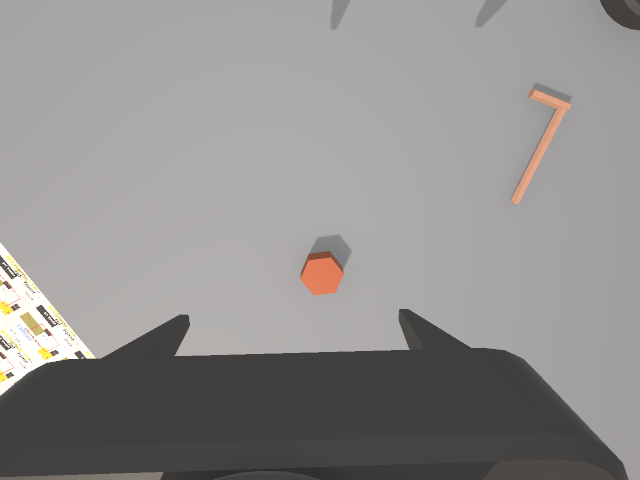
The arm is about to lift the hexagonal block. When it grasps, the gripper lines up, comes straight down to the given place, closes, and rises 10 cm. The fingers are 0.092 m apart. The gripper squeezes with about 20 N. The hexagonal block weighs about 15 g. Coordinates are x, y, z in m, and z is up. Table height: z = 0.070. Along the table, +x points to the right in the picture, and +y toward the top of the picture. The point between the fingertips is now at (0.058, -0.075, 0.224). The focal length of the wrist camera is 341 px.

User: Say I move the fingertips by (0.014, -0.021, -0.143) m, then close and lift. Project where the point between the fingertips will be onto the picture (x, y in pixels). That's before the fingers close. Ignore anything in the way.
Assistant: (319, 255)

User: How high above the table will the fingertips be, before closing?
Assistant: 0.011 m

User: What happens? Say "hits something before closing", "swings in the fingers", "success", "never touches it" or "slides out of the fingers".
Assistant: slides out of the fingers
